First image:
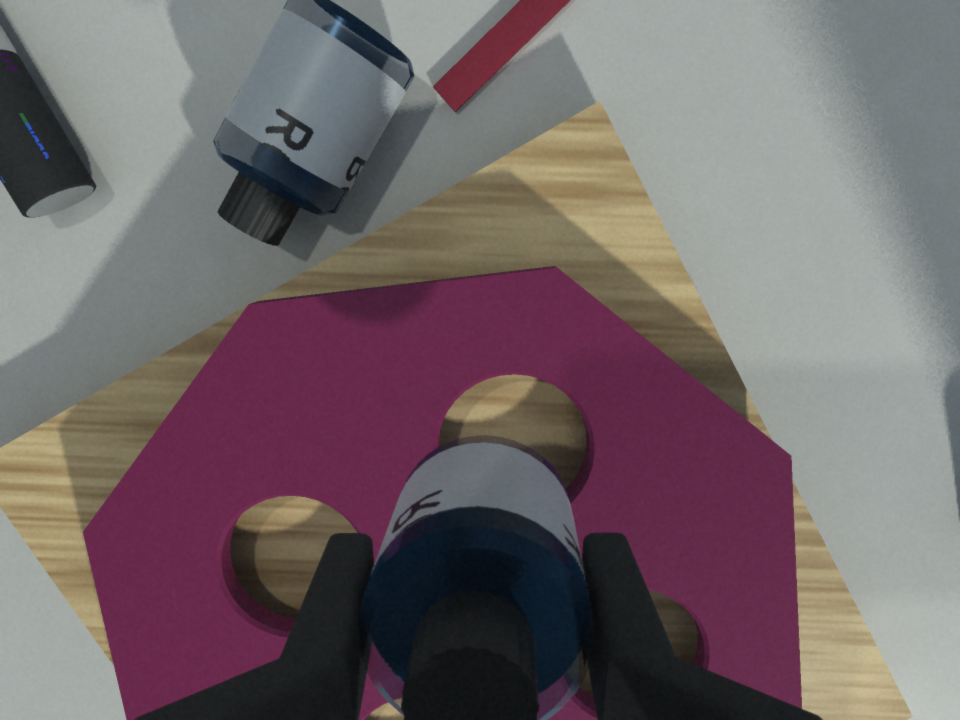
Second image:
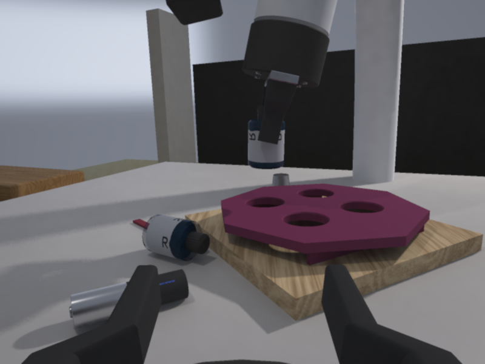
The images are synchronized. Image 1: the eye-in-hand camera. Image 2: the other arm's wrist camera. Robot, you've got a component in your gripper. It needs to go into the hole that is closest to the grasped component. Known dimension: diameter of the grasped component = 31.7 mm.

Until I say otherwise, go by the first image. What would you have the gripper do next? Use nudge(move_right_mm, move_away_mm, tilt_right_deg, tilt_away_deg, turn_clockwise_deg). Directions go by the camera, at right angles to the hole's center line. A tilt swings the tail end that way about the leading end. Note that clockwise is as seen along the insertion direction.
nudge(6.4, -0.8, 1, -2, 0)
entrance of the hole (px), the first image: (513, 450)
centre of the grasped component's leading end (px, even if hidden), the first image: (484, 513)
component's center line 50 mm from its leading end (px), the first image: (470, 691)
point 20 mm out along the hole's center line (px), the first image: (516, 480)
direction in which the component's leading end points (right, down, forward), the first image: [0.04, -0.22, 0.98]
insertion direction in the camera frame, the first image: [0.02, -0.19, 0.98]
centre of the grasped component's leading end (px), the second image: (265, 166)
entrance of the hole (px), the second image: (264, 201)
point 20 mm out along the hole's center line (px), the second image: (264, 181)
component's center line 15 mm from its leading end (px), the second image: (266, 149)
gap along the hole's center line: 34.9 mm
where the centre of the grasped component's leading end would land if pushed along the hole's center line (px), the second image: (266, 203)
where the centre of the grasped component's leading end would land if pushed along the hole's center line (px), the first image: (486, 454)
